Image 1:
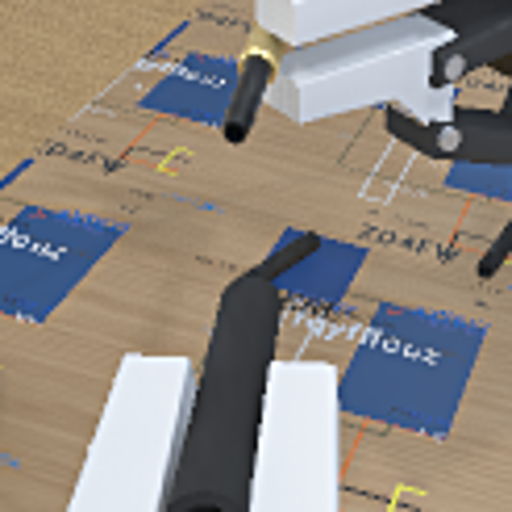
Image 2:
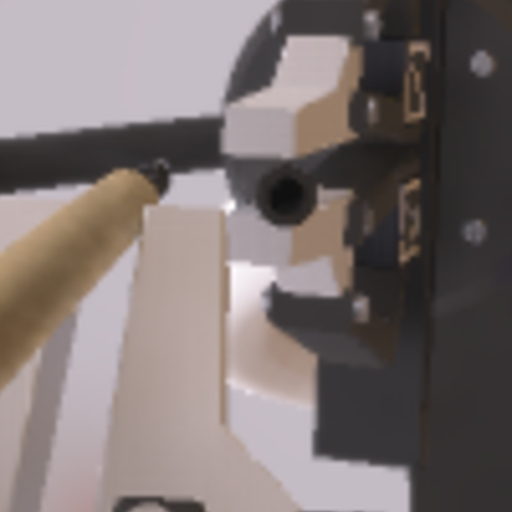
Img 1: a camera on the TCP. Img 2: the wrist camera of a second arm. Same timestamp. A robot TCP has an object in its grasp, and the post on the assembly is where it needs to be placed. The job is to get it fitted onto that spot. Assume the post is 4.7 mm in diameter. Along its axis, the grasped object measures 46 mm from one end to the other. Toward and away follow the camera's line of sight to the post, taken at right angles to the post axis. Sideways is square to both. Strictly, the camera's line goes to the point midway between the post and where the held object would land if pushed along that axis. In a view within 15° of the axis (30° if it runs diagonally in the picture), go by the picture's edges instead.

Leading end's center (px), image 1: [251, 301]
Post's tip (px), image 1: [234, 132]
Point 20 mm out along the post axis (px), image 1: [208, 205]
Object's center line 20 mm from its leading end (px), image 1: [235, 383]
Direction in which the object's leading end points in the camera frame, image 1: [-0.07, -0.47, 0.88]
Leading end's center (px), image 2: [286, 196]
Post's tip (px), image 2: [156, 174]
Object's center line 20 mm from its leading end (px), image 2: [274, 185]
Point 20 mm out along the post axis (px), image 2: [178, 155]
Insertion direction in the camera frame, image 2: [0.01, 0.07, -1.00]
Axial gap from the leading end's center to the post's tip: 0.0213 m
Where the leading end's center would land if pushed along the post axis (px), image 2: [278, 222]
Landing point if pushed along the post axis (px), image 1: [274, 218]
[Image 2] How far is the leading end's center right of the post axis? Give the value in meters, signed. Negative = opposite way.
0.0142
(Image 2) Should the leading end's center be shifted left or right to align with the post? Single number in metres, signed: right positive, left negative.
-0.0142
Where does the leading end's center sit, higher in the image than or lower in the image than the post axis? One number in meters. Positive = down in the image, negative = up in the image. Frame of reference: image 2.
0.0057
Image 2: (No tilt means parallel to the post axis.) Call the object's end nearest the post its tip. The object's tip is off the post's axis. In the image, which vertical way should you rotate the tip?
Down
